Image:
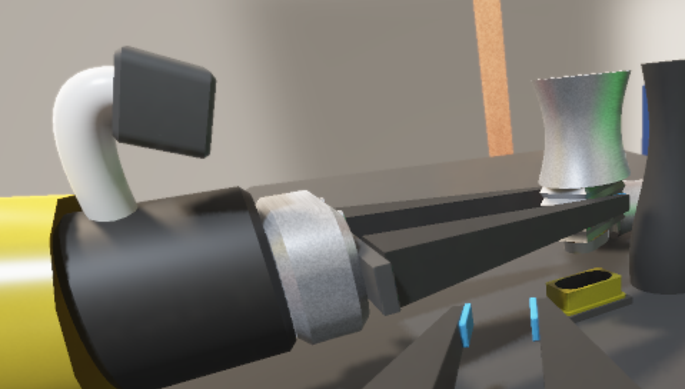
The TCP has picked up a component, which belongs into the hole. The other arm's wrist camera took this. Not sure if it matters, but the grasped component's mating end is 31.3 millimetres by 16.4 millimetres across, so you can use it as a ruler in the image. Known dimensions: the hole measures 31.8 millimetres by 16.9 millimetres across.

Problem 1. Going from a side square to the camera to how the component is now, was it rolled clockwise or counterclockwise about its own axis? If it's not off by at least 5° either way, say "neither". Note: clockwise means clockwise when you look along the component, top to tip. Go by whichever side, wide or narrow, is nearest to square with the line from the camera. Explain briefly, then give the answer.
Across its tip, its midline runs from (573, 243) to (600, 246)
Square to the camera, that would run from (571, 245) to (602, 244)
So it's rolled about 26° clockwise
=> clockwise
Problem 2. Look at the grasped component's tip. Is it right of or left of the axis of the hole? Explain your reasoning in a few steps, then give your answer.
Tip at (586, 244), hole at (583, 279)
Gap along the axis ≈ 16.5 mm
Pushed straight in, it lands at (587, 275)
Its miss has a component of 4.3 px right
Scale that way ≈ 1.95 px/mm
Offset = 4.3 / 1.95 = 2.2 mm
=> right
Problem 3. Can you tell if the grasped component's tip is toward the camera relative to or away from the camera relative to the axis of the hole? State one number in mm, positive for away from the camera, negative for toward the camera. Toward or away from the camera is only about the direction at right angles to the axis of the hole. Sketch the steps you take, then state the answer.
Tip at (586, 244), hole at (583, 279)
Gap along the axis ≈ 16.5 mm
Pushed straight in, it lands at (587, 275)
Its miss has a component of 3.9 px away from the camera
Scale that way ≈ 0.67 px/mm
Offset = 3.9 / 0.67 = 5.8 mm
=> 5.8
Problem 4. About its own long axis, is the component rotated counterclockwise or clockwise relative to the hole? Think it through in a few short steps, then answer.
Across its tip, its midline runs from (573, 243) to (600, 246)
Matched to the hole, that would run from (577, 241) to (596, 248)
So it's rolled about 28° counterclockwise
=> counterclockwise
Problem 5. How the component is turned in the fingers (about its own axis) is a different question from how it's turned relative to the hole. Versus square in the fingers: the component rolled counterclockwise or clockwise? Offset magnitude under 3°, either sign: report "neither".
counterclockwise
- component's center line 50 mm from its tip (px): (583, 141)
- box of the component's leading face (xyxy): [565, 236, 607, 253]
